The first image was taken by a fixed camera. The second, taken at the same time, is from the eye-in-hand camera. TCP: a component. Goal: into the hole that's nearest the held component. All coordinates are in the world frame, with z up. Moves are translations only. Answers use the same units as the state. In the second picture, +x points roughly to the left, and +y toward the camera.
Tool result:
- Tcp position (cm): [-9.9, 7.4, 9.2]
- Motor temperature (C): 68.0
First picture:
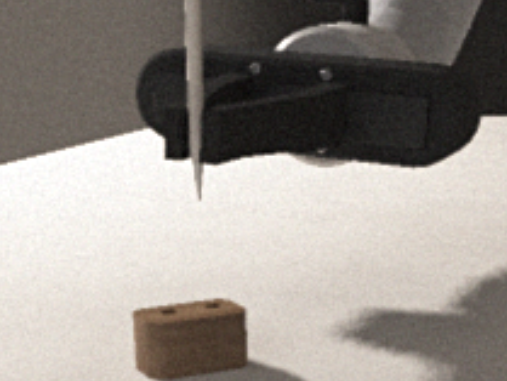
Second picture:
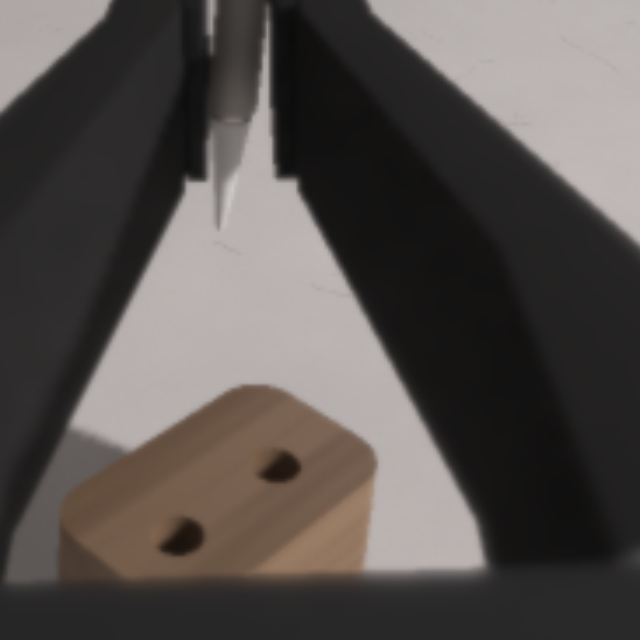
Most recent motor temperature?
68.0 C
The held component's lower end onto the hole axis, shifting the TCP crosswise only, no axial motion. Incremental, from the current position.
[0.2, 0.4, 0.0]
